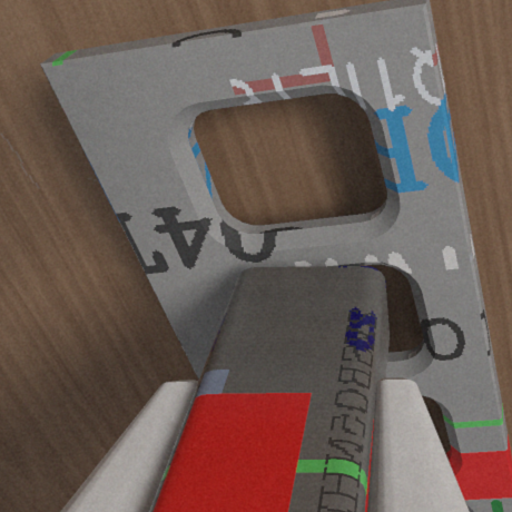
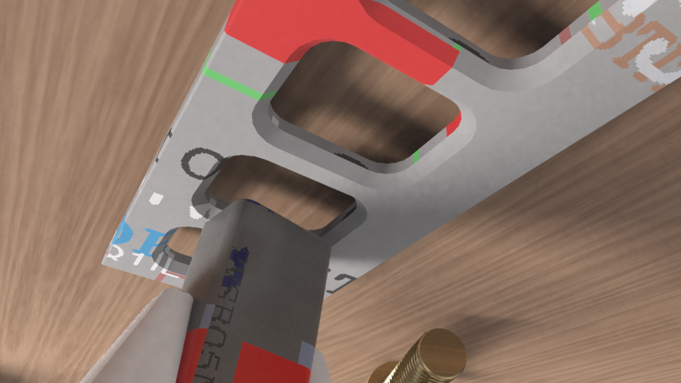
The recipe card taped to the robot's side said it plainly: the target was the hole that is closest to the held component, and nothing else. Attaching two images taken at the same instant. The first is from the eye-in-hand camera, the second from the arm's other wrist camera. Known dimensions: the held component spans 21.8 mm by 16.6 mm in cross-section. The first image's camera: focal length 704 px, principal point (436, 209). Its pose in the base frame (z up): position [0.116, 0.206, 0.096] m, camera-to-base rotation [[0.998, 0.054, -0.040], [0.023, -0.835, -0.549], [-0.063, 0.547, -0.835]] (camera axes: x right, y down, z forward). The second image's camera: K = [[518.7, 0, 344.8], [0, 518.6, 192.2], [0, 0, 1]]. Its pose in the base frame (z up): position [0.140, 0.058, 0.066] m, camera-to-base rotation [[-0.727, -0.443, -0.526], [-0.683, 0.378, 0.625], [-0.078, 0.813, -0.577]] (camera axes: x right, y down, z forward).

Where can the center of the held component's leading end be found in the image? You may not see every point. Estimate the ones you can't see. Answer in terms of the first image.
(316, 307)
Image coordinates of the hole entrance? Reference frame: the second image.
(278, 209)
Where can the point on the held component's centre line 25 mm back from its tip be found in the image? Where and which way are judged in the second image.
(236, 362)
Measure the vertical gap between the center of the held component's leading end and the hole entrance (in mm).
2 mm
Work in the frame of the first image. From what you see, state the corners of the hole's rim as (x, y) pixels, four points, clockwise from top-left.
(240, 285), (403, 269), (428, 367), (279, 379)
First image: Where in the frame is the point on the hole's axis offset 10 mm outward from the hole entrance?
(324, 374)
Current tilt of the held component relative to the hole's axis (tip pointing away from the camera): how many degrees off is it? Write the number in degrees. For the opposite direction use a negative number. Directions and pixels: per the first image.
+1
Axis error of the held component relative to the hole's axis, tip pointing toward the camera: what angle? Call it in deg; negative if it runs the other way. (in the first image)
-1
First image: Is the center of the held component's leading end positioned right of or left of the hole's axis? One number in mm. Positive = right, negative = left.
-4
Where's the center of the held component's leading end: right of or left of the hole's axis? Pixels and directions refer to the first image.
left
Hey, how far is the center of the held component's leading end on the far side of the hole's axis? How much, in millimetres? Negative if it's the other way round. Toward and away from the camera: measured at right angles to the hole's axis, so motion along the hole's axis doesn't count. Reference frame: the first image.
-5
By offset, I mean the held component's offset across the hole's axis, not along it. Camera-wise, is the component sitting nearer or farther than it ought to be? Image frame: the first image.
nearer
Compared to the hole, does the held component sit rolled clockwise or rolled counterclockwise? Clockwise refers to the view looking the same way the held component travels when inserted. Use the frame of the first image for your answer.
clockwise
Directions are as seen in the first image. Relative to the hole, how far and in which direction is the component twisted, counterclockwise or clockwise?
It's twisted 9° clockwise.
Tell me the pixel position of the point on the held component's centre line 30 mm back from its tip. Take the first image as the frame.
(278, 478)
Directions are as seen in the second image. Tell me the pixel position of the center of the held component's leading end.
(268, 235)
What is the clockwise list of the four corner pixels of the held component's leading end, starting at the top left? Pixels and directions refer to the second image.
(203, 226), (245, 195), (333, 245), (288, 269)
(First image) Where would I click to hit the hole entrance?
(337, 328)
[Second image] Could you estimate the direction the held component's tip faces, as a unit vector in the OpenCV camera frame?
[0.12, -0.79, 0.61]
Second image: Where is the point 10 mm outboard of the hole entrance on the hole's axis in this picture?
(270, 257)
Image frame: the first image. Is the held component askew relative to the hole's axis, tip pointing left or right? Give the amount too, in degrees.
left, 3 degrees
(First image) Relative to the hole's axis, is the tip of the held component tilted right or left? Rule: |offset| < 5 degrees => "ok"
ok
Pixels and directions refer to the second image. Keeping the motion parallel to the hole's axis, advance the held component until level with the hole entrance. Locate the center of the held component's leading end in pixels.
(270, 226)
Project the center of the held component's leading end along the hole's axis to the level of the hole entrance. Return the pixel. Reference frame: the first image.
(319, 297)
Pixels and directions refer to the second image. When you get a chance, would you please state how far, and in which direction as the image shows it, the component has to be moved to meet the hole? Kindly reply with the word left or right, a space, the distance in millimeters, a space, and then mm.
right 1 mm
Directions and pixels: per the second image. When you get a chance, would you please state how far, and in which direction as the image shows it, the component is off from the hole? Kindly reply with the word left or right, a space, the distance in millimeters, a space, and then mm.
left 1 mm
